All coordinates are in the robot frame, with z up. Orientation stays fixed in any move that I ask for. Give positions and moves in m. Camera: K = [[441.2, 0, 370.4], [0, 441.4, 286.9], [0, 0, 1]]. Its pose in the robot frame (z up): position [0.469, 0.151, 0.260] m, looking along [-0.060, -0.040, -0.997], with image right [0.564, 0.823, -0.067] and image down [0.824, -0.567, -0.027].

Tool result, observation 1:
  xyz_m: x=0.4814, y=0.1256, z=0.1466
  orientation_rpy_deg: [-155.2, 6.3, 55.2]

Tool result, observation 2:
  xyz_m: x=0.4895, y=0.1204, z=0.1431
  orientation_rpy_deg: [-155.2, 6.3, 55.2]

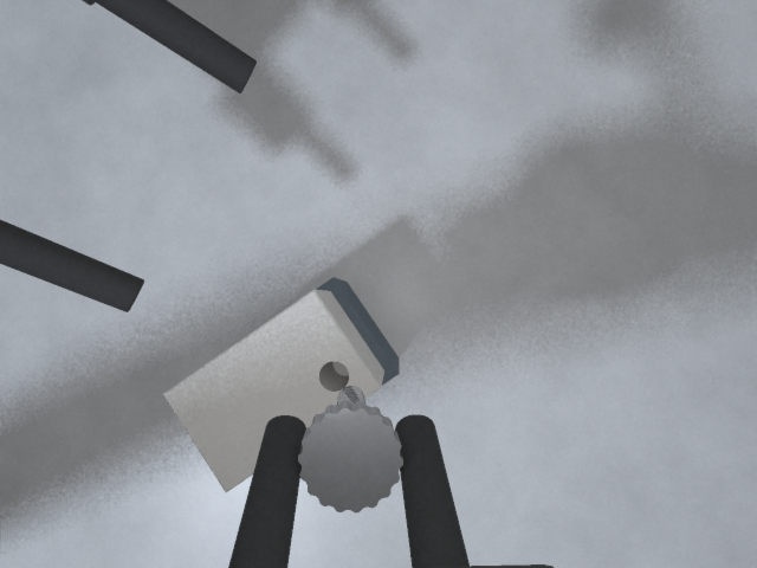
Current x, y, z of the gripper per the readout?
x=0.4895, y=0.1204, z=0.1431
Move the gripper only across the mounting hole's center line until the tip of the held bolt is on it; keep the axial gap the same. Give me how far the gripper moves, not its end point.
x=-0.0095, y=-0.0026, z=0.0000
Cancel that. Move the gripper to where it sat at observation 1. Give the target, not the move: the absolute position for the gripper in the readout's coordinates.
x=0.4814, y=0.1256, z=0.1466
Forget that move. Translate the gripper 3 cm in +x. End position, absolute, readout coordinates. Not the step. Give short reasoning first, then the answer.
Now at x=0.4895, y=0.1204, z=0.1431
Move by x=0.0300, y=0.0000, z=0.0000
x: 0.4895 + 0.0300 = 0.5195
y: 0.1204 + 0.0000 = 0.1204
z: 0.1431 + 0.0000 = 0.1431
=> x=0.5195, y=0.1204, z=0.1431
